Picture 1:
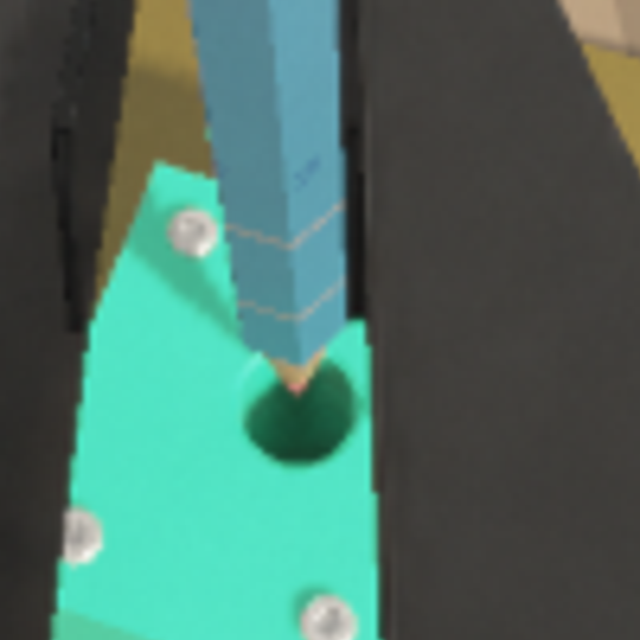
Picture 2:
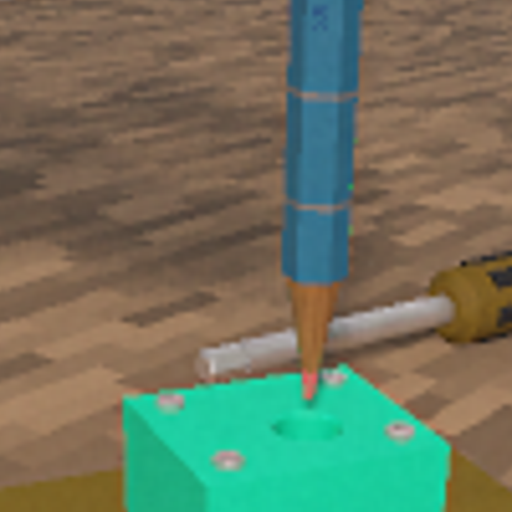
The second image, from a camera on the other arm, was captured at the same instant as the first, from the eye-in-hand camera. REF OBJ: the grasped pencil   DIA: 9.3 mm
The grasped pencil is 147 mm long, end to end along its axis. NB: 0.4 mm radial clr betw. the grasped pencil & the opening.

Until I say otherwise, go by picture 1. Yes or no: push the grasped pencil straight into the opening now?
Yes. It's lined up and straight, so push it straight in.
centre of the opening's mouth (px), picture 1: (297, 403)
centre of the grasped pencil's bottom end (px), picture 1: (297, 386)
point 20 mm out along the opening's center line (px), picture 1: (289, 324)
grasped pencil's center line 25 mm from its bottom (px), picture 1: (287, 280)
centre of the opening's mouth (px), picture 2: (306, 425)
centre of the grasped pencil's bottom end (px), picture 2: (308, 399)
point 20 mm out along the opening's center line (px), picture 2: (312, 295)
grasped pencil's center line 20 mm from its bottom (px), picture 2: (314, 266)
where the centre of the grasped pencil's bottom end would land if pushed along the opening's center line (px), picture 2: (307, 425)
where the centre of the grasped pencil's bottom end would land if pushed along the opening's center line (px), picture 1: (298, 402)
